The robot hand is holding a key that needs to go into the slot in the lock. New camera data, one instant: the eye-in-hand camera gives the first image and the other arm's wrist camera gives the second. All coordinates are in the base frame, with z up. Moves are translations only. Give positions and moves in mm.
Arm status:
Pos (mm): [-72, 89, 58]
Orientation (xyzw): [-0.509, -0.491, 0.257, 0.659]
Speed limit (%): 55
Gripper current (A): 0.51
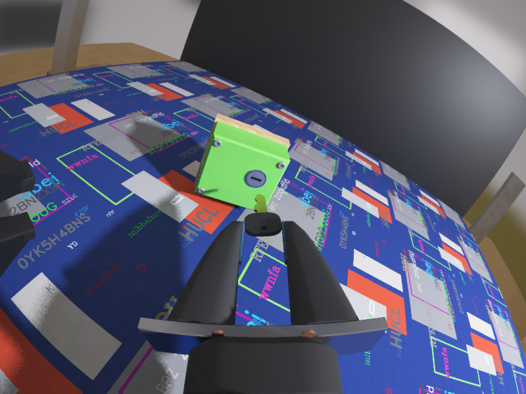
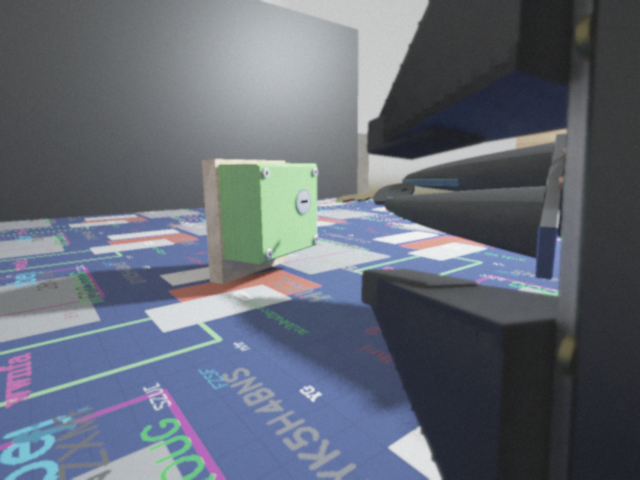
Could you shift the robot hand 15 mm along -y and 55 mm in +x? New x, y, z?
[-17, 74, 58]
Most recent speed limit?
55%
